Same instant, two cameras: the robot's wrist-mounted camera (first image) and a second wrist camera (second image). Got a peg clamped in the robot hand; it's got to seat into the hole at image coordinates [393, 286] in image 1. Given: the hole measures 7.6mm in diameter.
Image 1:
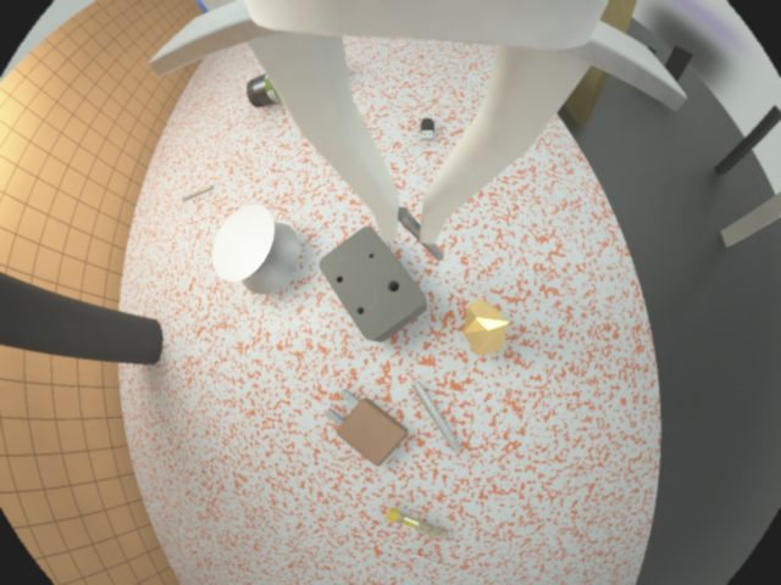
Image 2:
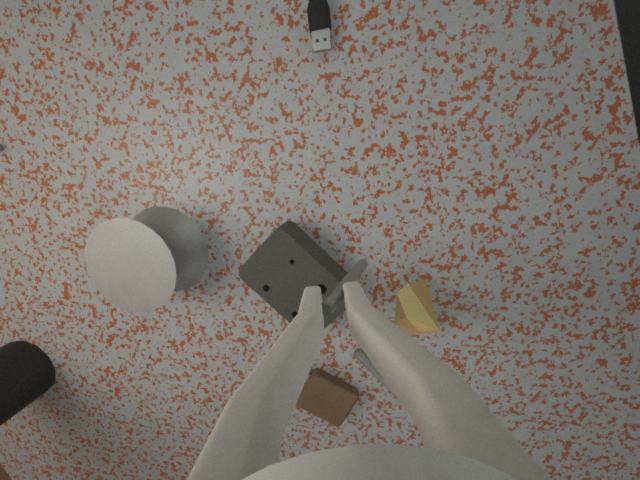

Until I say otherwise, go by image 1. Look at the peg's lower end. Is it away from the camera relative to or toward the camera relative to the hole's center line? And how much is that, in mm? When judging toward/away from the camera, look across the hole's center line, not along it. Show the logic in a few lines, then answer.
Image 1: tip at [439, 255], hole at [393, 286]
Image 2: tip at [362, 264], hole at [321, 289]
Let g be the gap along the axis, d the offset away from image 1's camera, and s the offset to the right in image 1
s ≈ 36.8 mm
In image 1 it looks -0.9 mm out along the axis: 0.29 g + 0.91 d - 0.3 s = -0.9
In image 2 it looks -24.8 mm out along the axis: 0.43 g - 0.65 d - 0.63 s = -24.8
Solving: g = 8.8 mm, d = 8.3 mm
Final answer: Away, 8.3 mm
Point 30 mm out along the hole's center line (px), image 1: [385, 274]
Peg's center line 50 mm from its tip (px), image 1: [412, 225]
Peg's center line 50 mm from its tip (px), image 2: [335, 297]
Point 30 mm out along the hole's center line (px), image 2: [315, 309]
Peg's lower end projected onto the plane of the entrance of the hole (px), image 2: [362, 259]
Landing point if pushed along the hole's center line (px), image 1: [439, 260]
